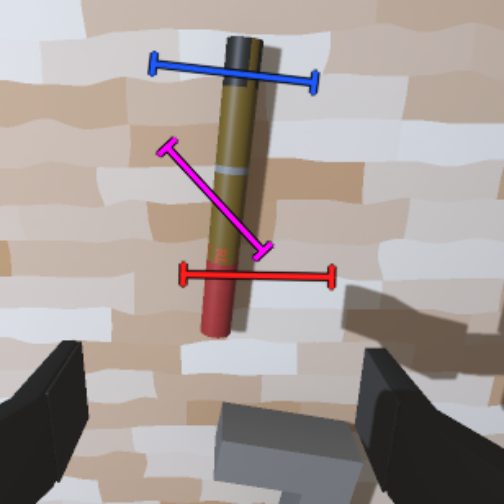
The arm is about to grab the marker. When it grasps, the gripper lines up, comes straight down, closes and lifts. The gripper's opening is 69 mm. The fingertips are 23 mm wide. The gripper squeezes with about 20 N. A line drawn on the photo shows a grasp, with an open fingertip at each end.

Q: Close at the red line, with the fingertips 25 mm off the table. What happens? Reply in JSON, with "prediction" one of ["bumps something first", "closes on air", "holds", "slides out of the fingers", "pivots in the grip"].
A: {"prediction": "closes on air"}
